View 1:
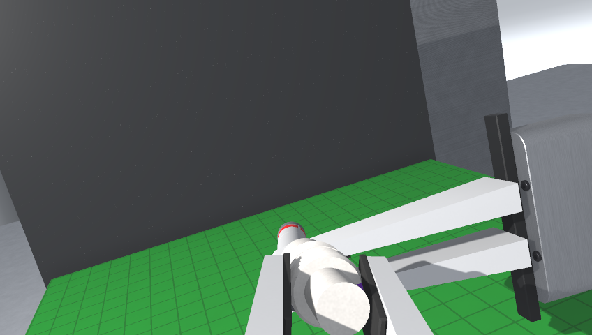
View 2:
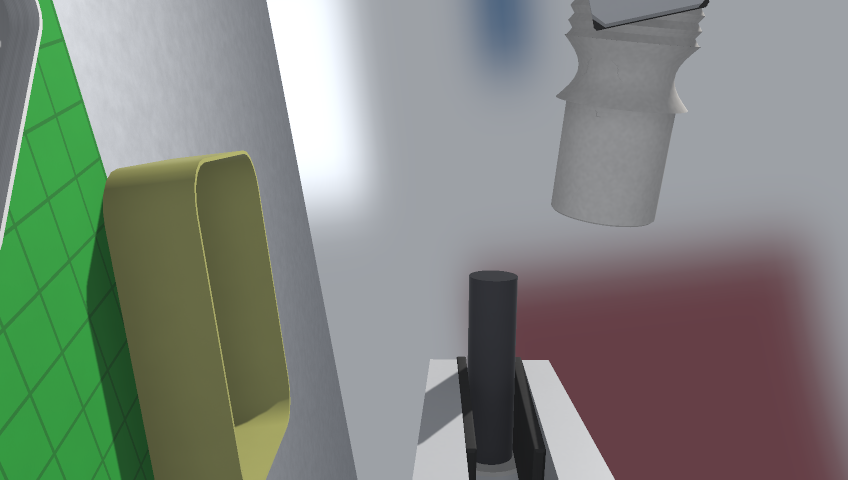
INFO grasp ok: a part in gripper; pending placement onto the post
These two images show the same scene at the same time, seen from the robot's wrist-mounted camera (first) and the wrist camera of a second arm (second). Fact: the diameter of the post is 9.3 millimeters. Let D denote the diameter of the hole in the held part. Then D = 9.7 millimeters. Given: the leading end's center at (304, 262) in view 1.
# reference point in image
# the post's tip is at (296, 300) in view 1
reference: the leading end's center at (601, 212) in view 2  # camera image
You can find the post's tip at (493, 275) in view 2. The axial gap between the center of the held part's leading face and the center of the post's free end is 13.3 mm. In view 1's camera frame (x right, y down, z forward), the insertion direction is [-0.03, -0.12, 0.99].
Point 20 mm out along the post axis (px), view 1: (298, 322)
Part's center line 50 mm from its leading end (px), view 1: (335, 300)
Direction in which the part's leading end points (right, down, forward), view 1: [-0.15, -0.01, 0.99]
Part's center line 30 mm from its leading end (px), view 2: (631, 39)
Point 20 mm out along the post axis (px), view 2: (495, 171)
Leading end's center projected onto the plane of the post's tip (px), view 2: (598, 284)
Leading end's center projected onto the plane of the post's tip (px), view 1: (303, 252)
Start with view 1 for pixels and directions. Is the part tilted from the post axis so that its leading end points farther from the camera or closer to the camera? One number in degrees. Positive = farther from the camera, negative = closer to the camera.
5
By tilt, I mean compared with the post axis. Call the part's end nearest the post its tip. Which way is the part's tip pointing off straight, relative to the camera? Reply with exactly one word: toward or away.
away
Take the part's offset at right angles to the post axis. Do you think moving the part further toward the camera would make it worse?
Yes
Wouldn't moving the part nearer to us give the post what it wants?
No
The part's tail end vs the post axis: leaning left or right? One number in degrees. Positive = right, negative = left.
7
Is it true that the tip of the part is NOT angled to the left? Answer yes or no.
no
